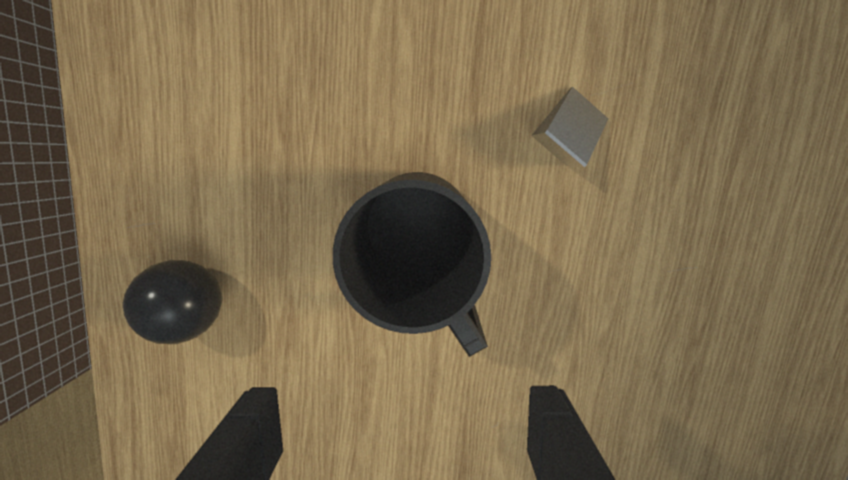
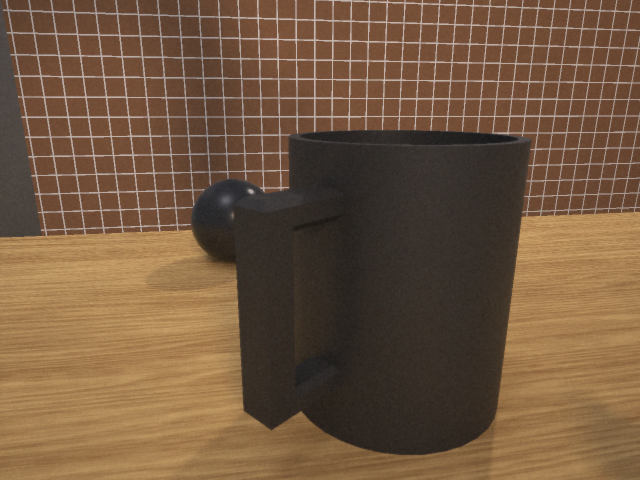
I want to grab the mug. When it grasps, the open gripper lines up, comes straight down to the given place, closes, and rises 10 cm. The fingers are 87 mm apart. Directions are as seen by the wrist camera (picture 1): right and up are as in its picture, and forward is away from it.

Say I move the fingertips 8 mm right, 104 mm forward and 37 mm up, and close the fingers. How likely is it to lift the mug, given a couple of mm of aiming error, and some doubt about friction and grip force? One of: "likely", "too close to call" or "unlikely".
too close to call
